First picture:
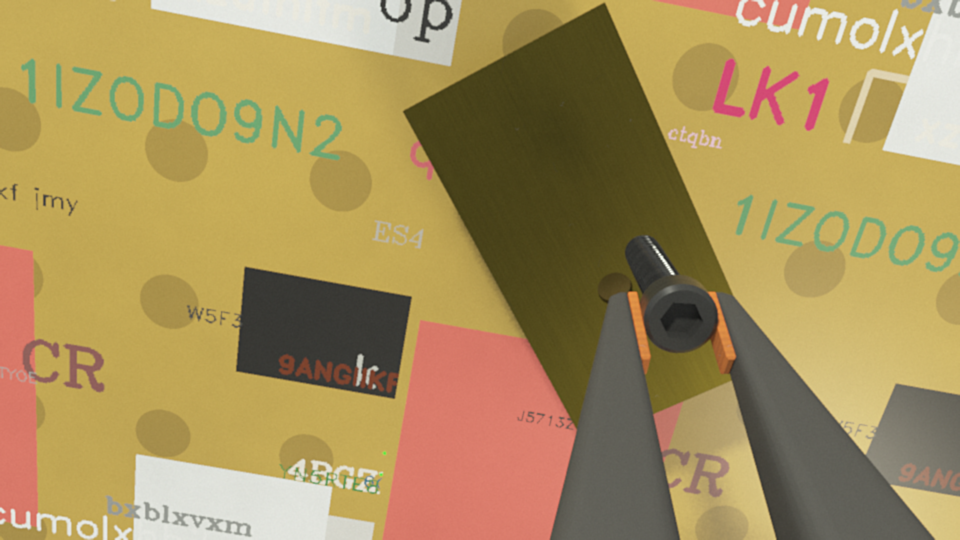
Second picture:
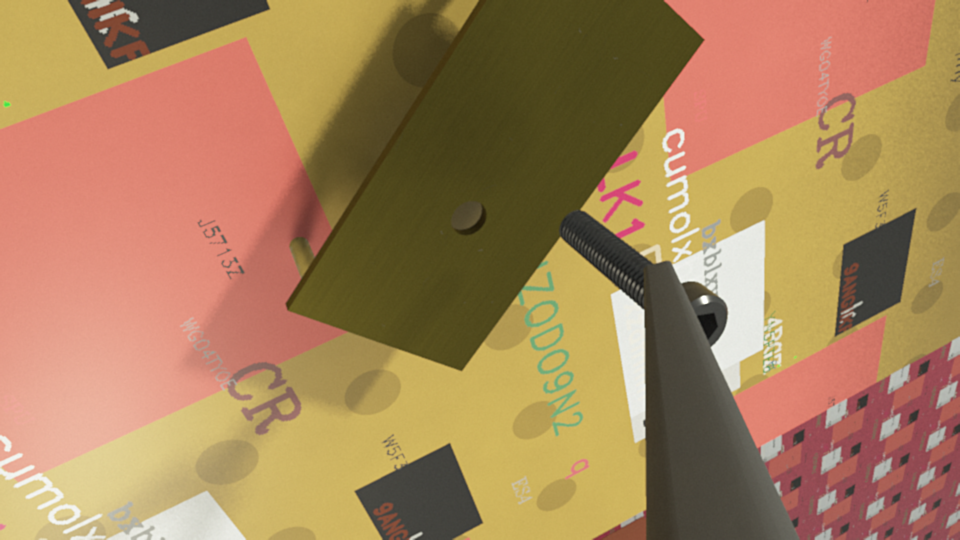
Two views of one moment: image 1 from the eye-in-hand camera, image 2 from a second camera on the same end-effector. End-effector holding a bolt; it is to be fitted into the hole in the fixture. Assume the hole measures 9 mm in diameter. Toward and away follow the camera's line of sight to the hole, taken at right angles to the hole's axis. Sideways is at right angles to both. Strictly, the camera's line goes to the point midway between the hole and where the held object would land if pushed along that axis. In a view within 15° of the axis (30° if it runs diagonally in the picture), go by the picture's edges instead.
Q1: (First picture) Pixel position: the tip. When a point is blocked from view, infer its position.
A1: [642, 251]
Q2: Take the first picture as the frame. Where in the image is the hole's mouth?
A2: [615, 288]
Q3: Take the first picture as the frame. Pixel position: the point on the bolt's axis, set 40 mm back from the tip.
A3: [678, 315]
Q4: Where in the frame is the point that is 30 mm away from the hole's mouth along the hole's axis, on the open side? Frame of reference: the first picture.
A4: [636, 337]
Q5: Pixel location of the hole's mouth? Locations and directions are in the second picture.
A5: [469, 218]
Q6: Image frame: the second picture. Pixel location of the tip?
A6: [574, 226]
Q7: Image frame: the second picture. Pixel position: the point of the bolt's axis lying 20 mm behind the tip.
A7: [626, 268]
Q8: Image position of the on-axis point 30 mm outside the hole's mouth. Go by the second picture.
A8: [524, 285]
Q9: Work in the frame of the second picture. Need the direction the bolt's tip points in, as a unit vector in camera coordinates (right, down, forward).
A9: [-0.40, -0.46, 0.79]
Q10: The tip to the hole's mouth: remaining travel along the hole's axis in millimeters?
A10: 21.0 mm
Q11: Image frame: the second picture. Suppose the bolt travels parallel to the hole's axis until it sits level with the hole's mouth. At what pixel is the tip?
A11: [531, 185]
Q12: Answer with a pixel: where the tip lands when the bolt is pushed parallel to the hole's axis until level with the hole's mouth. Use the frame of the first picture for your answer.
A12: [626, 225]
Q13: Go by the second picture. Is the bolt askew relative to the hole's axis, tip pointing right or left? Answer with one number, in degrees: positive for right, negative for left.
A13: -3
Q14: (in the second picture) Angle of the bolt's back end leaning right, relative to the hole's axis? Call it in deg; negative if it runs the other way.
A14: 3
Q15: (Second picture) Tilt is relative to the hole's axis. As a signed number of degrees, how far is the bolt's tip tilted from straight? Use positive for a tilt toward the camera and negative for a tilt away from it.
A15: -2°
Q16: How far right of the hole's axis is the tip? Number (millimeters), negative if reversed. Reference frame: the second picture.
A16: 16.0
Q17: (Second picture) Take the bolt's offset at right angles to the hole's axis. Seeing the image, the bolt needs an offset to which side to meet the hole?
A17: The left
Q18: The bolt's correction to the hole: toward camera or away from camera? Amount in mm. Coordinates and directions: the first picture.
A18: Away from camera, 13.8 mm.
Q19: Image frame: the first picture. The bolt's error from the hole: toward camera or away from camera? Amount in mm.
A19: Toward camera, 13.8 mm.
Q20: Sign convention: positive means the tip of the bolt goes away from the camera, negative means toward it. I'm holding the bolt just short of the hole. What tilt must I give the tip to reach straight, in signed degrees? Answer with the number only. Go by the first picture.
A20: -3
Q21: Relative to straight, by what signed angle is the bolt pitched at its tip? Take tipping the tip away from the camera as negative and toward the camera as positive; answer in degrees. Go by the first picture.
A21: -3°
